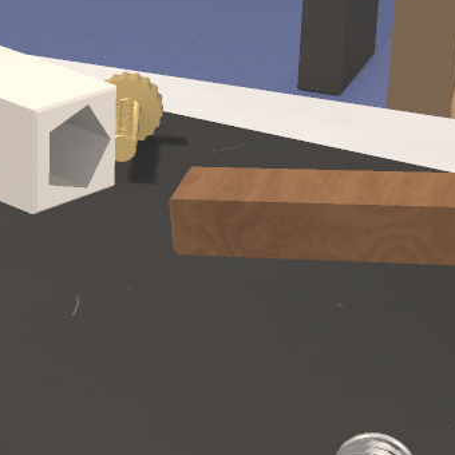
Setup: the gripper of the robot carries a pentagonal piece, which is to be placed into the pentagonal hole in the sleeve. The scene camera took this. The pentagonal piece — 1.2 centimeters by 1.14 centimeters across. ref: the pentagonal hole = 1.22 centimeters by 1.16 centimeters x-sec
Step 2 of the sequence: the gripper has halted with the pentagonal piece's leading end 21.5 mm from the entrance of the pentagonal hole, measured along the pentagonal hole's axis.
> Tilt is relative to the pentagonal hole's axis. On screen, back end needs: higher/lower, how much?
Lower, 17°
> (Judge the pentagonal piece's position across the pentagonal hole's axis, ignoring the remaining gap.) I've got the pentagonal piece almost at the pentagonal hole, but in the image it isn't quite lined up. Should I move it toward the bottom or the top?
top
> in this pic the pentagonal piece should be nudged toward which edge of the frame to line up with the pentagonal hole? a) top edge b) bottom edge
a
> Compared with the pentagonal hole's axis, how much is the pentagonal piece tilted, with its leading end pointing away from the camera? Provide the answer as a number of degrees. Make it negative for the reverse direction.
-12
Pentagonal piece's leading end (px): (185, 215)
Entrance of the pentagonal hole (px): (77, 149)
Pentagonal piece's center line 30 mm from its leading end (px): (405, 222)
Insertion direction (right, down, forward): [-0.81, -0.30, 0.50]
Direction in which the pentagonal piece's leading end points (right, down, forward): [-0.96, -0.04, 0.29]
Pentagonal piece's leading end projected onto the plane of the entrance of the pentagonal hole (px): (67, 169)
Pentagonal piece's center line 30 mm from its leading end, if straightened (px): (369, 285)
